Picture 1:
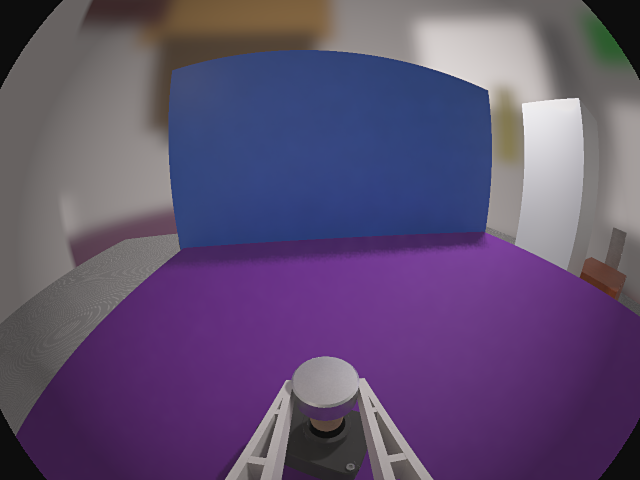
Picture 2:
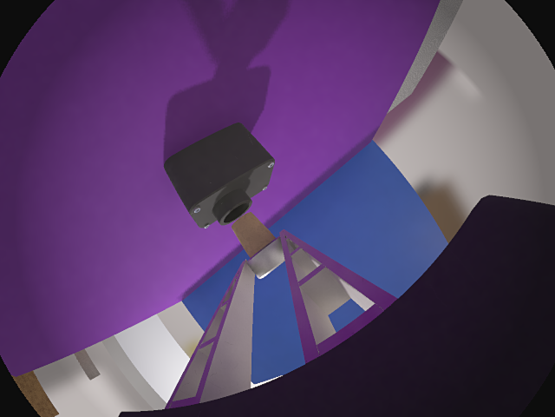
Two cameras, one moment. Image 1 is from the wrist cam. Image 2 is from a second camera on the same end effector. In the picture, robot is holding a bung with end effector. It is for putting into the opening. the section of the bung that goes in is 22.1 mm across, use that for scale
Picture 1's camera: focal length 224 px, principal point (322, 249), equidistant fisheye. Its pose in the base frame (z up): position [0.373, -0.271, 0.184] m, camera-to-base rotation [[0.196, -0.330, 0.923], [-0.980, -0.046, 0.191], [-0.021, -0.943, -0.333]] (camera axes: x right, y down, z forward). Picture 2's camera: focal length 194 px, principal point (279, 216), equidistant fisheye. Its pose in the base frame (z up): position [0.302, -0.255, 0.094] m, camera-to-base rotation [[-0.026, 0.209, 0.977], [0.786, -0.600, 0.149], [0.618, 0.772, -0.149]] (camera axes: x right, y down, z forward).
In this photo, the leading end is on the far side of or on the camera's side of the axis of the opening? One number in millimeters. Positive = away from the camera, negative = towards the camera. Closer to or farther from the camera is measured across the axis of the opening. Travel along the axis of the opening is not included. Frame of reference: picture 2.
0.0
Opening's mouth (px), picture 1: (326, 422)
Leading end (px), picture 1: (326, 418)
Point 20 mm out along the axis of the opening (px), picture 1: (326, 407)
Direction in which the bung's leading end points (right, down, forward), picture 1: [0.03, 0.95, 0.32]
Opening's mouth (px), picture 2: (236, 213)
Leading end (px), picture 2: (241, 220)
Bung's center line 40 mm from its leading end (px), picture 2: (276, 265)
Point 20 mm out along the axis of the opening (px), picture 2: (253, 235)
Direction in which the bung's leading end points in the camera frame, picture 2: [-0.62, -0.77, 0.14]
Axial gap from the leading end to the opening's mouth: 6.5 mm
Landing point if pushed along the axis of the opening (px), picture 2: (236, 213)
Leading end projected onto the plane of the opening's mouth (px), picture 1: (326, 422)
